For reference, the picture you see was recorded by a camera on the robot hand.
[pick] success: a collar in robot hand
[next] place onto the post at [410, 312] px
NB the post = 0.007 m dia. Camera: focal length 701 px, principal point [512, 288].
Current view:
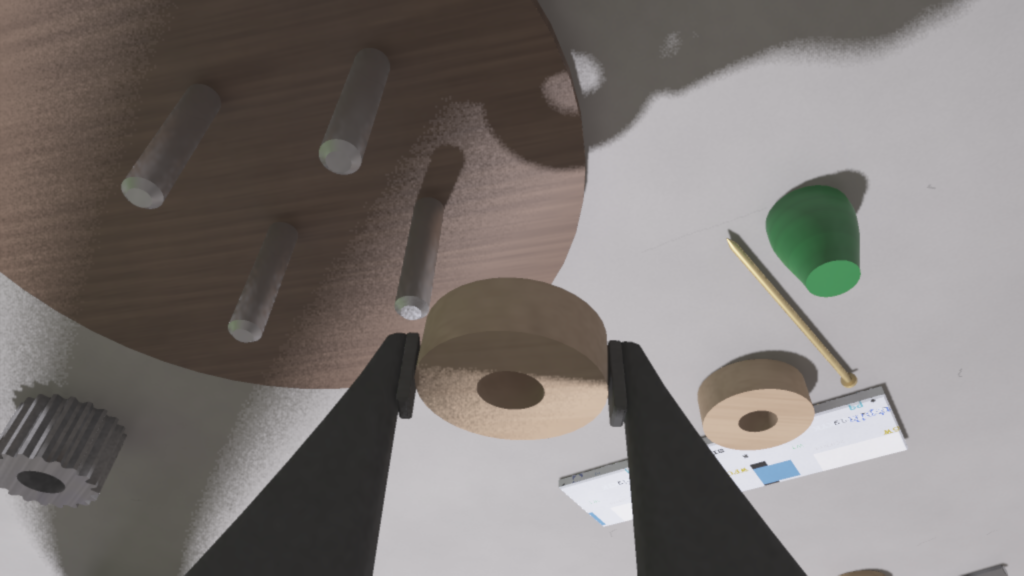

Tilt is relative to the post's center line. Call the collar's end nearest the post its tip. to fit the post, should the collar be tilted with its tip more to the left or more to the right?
left
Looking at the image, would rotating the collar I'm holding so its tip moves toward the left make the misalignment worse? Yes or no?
No
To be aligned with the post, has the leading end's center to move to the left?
yes
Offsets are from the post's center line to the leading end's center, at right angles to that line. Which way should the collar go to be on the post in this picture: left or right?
left
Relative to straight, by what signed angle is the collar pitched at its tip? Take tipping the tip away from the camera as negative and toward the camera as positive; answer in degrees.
+3°
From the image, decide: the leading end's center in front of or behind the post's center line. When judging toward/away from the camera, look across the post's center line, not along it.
in front
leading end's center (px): [515, 337]
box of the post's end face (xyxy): [400, 305, 421, 319]
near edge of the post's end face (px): [411, 305]
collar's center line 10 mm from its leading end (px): [511, 384]
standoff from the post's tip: 13.1 mm
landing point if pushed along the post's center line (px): [517, 286]
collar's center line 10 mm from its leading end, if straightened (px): [514, 382]
